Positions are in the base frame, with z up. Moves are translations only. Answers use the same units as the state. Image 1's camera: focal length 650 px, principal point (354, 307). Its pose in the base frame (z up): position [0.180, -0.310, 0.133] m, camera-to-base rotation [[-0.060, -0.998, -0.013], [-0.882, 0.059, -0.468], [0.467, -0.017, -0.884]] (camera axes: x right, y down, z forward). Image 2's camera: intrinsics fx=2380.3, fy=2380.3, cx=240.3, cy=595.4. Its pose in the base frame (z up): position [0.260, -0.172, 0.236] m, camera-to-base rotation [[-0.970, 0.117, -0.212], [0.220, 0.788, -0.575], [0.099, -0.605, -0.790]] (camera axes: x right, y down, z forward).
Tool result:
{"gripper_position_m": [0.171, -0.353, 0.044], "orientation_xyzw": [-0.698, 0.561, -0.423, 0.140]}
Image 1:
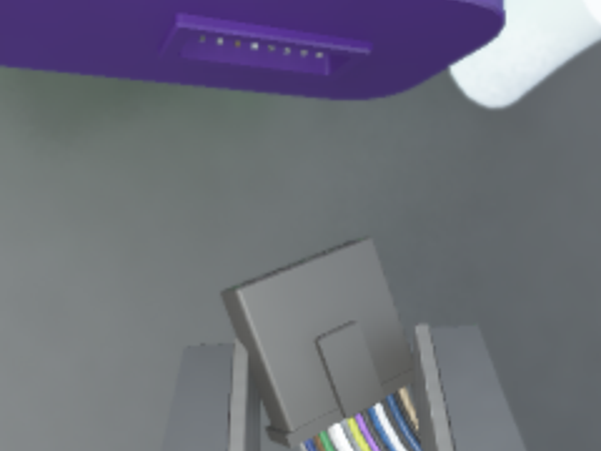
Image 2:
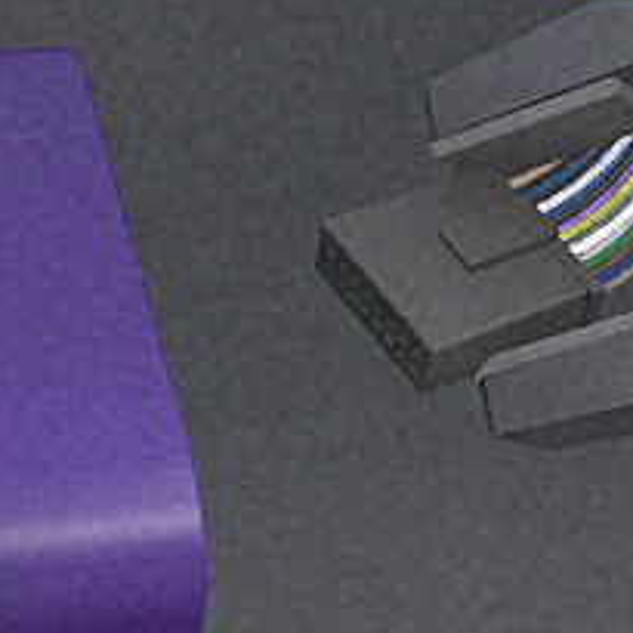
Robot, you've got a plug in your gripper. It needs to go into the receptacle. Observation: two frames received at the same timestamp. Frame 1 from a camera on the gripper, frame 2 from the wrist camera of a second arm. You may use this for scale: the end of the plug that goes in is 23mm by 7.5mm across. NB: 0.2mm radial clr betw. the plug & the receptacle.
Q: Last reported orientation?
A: [-0.698, 0.561, -0.423, 0.140]
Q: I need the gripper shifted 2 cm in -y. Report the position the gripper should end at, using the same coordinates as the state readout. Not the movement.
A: [0.171, -0.373, 0.044]
